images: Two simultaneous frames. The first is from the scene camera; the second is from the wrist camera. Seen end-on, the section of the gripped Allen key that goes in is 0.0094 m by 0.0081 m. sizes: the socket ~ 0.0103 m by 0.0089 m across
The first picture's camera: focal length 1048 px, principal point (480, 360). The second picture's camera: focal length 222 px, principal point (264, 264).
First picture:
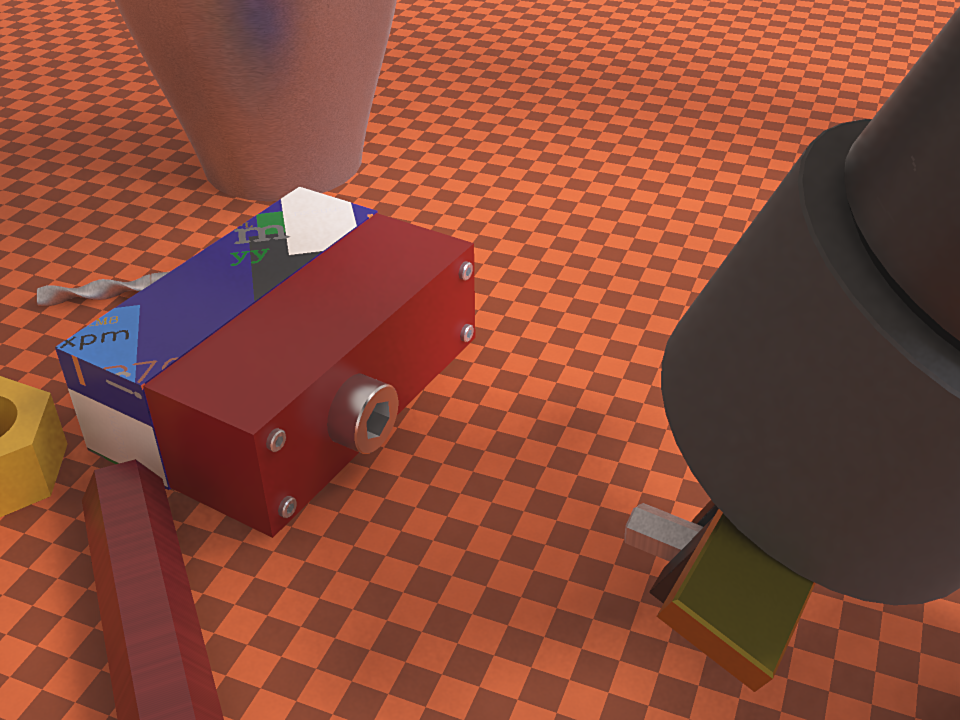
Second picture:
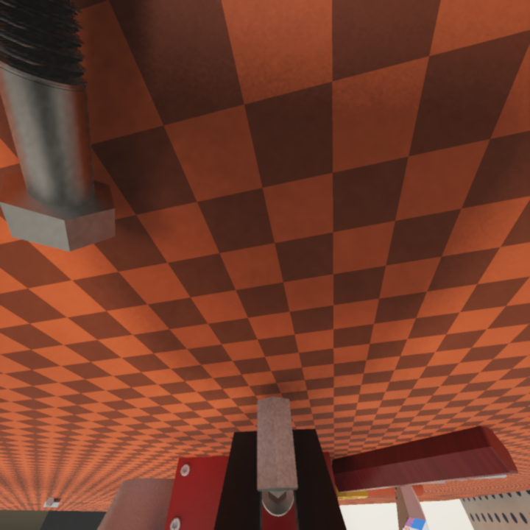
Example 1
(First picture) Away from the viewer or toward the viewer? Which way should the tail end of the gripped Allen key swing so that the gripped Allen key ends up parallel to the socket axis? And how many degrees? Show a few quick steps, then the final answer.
Tip at (631, 521)
10 mm back along its center line: (676, 540)
If it were straight, that would be at (676, 540)
The difference has a component of 0.0 px toward the viewer
At about 0.97 px/mm, that's 0.0 / 0.97 = 0.0 mm
Its tail end leans asin(0.0 / 10) = 0° that way
Answer: 0 degrees
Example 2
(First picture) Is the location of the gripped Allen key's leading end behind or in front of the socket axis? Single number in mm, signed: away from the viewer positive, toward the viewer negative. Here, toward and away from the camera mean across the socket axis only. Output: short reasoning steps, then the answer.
Tip at (631, 521), socket at (378, 419)
Gap along the axis ≈ 65.2 mm
Pushed straight in, it lands at (377, 418)
Its miss has a component of 1.1 px toward the viewer
Scale that way ≈ 2.03 px/mm
Offset = 1.1 / 2.03 = 0.5 mm
Answer: -0.5
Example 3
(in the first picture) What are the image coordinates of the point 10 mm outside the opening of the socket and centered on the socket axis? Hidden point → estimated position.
(413, 434)
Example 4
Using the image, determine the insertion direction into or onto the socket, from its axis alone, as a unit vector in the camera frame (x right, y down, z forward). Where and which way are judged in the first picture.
[-0.86, -0.31, 0.41]
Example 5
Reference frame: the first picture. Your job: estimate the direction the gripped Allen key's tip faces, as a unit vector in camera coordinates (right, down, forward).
[-0.86, -0.31, 0.41]
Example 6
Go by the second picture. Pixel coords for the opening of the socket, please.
(277, 490)
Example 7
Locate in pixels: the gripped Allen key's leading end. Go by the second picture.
(276, 476)
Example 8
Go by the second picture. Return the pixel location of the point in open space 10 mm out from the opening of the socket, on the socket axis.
(277, 488)
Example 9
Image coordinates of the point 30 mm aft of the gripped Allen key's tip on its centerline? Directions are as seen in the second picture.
(276, 460)
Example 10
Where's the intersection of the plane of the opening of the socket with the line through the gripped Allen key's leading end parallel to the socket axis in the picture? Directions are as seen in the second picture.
(277, 492)
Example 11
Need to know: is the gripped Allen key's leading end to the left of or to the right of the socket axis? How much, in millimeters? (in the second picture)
Right, 0.1 mm
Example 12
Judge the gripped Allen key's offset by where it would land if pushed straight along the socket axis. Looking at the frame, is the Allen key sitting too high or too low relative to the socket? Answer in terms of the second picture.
Too low
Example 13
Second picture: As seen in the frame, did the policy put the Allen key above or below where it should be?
Below
